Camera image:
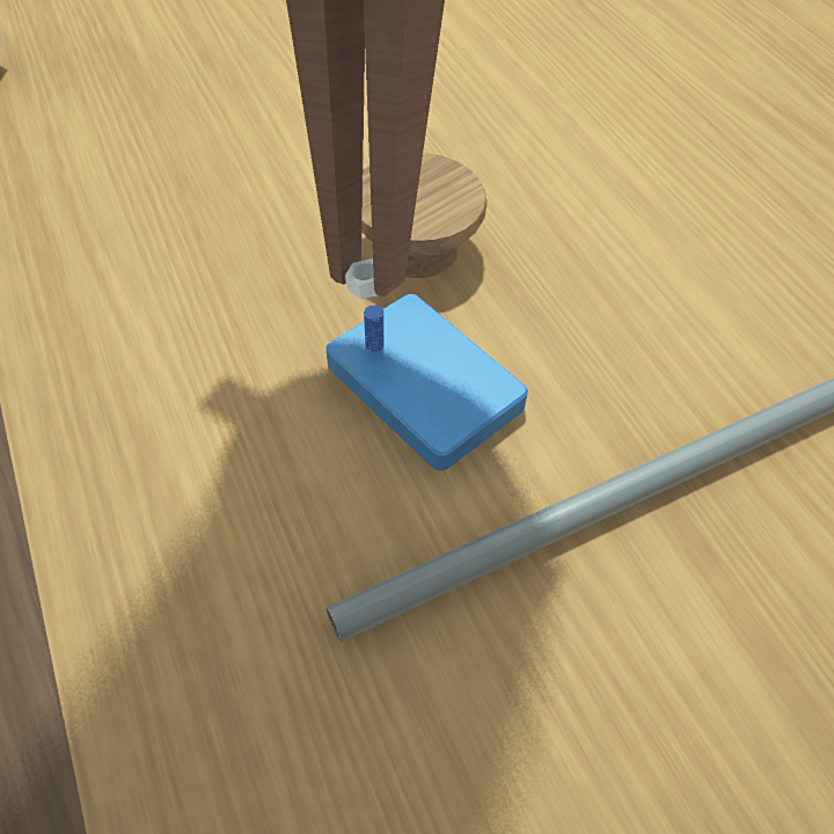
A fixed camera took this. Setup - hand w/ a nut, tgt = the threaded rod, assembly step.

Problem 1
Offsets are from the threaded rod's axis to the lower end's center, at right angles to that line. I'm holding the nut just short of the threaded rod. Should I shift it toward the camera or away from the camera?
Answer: I should shift it away from the camera.
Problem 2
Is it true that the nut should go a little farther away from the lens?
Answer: Yes
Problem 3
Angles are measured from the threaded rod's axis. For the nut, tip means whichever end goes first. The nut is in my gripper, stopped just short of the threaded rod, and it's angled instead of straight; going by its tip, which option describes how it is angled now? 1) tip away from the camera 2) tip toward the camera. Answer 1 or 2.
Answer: 2
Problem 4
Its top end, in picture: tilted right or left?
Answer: left
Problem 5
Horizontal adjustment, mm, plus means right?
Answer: 1.3 mm
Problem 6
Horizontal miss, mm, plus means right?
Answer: -1.3 mm
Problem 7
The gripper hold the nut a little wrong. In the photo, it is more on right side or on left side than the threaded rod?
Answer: Left side
